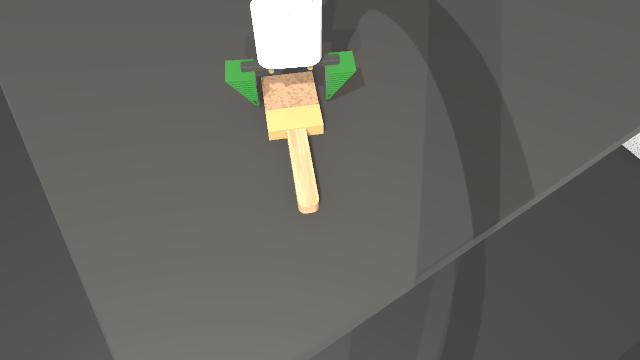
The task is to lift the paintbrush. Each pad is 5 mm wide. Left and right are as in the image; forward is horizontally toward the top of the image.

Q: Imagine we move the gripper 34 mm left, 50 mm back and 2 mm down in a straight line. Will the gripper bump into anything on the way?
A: Yes
